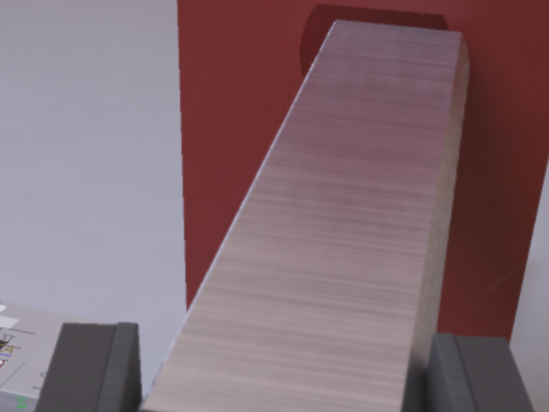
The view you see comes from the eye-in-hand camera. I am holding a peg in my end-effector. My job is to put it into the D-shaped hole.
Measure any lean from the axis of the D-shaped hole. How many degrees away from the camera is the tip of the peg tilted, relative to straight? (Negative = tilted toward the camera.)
-3.1°
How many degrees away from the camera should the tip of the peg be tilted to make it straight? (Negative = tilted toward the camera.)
3.1°
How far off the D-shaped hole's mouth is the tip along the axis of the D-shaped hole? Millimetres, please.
2.4 mm
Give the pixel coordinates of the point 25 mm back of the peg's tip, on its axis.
[379, 118]
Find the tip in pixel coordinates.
[393, 70]
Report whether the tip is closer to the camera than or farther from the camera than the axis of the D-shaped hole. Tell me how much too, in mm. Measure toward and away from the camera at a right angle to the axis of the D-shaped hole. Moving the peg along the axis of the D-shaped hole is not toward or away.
0.3 mm farther
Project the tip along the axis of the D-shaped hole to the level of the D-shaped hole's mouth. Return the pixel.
[394, 67]
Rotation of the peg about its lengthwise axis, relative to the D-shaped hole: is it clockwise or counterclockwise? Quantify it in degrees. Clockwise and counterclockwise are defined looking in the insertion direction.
0.7° clockwise
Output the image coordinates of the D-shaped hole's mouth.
[375, 57]
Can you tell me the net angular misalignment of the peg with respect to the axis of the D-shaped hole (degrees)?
3.2
